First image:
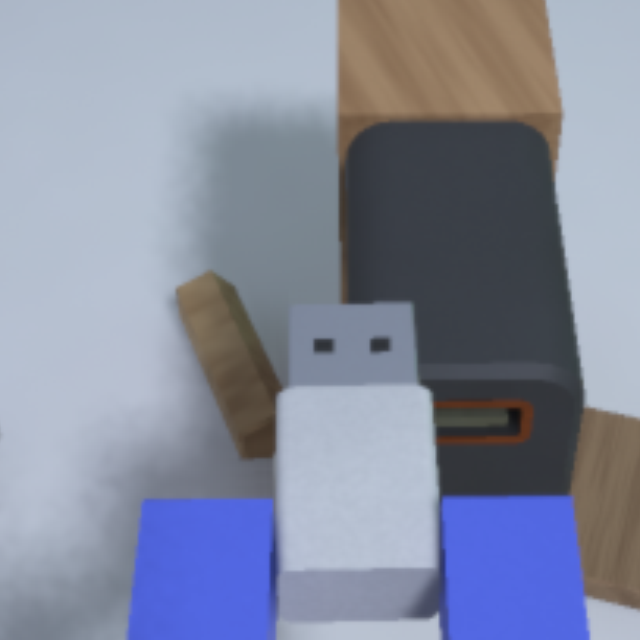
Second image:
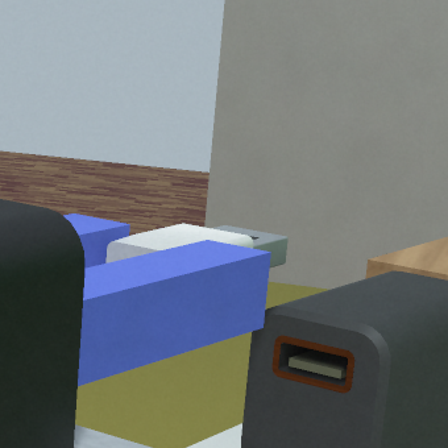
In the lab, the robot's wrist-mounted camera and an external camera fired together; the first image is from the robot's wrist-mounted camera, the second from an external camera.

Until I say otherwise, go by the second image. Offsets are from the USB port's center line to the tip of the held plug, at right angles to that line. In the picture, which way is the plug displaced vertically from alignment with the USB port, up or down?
Up
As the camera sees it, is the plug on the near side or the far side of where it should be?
the far side
